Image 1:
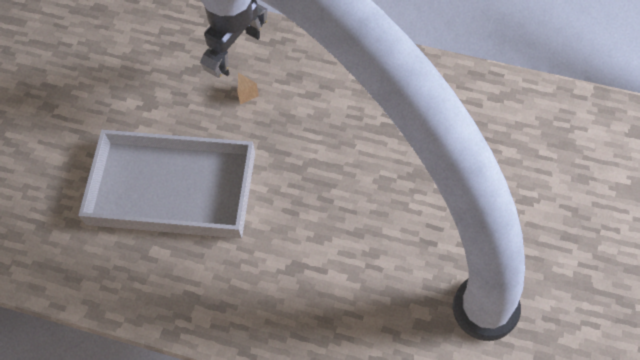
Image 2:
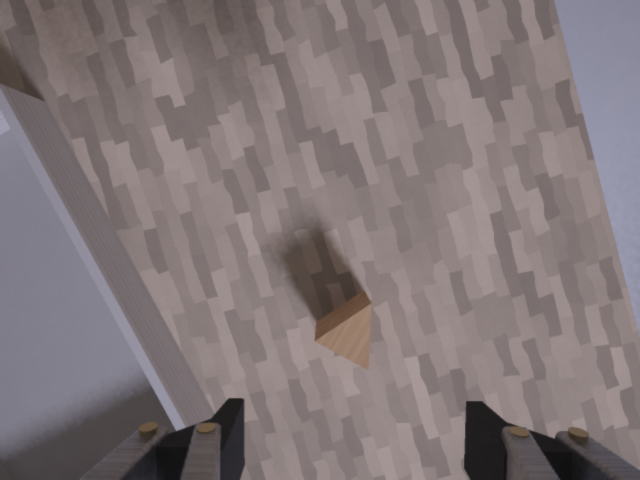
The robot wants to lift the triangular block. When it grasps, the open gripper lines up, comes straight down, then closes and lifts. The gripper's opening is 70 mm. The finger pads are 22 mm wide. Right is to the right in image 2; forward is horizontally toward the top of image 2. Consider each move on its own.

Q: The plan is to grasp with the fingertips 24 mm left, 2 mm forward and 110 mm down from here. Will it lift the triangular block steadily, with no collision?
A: No.

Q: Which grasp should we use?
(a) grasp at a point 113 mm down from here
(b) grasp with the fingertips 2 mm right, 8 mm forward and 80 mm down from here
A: (a)

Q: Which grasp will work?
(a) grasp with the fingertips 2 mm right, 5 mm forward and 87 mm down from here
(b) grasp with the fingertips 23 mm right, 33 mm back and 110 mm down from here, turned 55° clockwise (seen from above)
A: (a)
